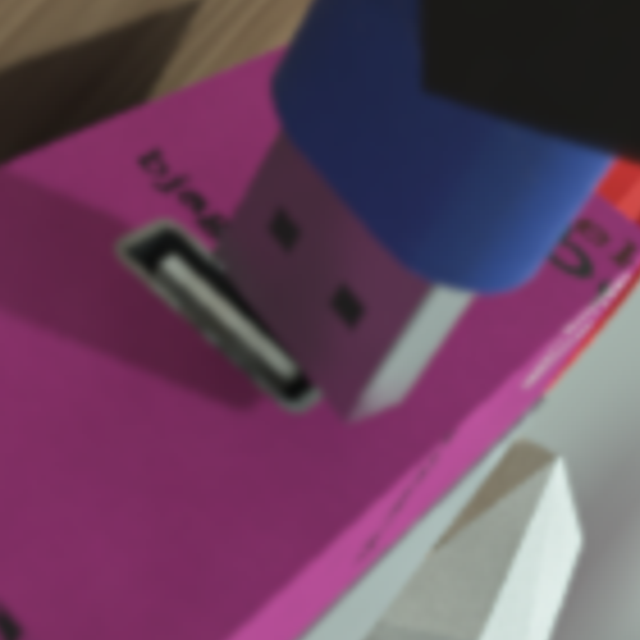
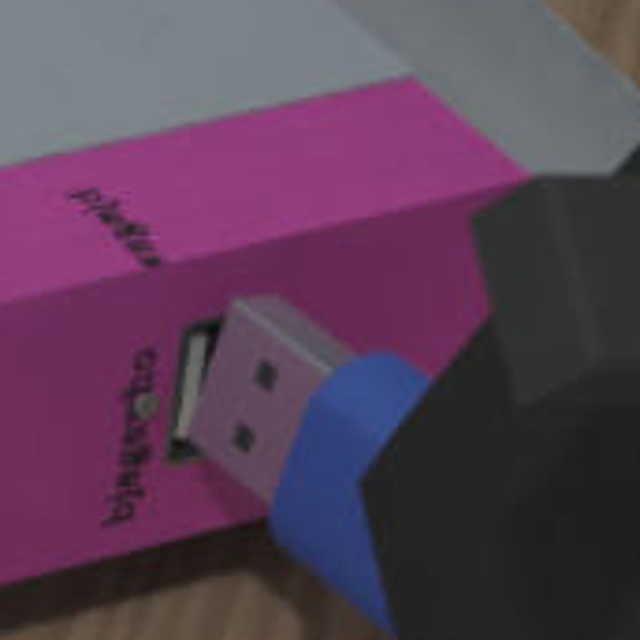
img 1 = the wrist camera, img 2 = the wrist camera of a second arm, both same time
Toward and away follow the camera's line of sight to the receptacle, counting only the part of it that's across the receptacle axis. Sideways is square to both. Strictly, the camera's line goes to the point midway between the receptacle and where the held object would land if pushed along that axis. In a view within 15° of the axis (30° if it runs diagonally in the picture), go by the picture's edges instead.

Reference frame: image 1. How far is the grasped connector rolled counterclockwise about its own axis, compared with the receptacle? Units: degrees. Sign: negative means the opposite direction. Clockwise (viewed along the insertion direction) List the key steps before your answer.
Across its tip, its midline runs from (236, 245) to (372, 415)
Matched to the receptacle, that would run from (220, 253) to (388, 404)
So it's rolled about 13° clockwise
Answer: -13

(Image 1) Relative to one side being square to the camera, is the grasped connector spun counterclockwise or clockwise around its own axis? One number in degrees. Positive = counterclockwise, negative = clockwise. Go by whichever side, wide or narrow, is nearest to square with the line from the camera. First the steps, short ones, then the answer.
Across its tip, its midline runs from (236, 245) to (372, 415)
Square to the camera, that would run from (208, 265) to (399, 390)
So it's rolled about 26° clockwise
Answer: -26

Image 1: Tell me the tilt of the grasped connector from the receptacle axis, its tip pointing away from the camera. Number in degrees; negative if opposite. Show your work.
Tip at (302, 327)
10 mm back along its center line: (379, 201)
If it were straight, that would be at (391, 191)
The difference has a component of 13.0 px closer to the camera
At about 9.59 px/mm, that's 13.0 / 9.59 = 1.4 mm
Its rear end leans asin(1.4 / 10) = 8° that way, so its tip points farther from the camera
Answer: 8

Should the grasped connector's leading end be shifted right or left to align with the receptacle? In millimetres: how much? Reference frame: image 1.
3.8 mm left

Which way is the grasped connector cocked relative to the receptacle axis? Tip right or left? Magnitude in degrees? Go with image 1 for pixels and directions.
1° right

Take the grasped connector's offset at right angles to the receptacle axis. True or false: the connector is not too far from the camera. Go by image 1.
True

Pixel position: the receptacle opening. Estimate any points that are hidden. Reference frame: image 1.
(228, 311)

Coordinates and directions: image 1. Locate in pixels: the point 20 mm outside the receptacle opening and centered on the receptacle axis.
(402, 32)

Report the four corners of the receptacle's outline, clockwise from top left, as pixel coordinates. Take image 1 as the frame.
(120, 251), (169, 224), (336, 372), (291, 407)

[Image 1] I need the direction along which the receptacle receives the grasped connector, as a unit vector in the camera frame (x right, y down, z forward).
[-0.41, 0.80, 0.44]

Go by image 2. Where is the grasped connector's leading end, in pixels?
(228, 365)

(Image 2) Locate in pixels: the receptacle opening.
(207, 389)

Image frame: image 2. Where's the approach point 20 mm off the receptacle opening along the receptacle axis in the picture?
(351, 542)

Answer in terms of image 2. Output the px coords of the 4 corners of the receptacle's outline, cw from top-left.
(188, 328), (247, 314), (225, 448), (168, 462)

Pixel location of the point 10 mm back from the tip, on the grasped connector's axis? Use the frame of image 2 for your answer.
(316, 433)

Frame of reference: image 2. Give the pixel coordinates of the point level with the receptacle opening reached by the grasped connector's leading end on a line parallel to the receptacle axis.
(211, 348)

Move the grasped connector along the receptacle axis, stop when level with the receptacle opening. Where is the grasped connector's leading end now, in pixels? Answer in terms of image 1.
(282, 358)

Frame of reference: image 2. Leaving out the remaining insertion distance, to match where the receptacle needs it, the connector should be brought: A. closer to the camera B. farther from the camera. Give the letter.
B

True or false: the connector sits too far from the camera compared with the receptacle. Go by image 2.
False
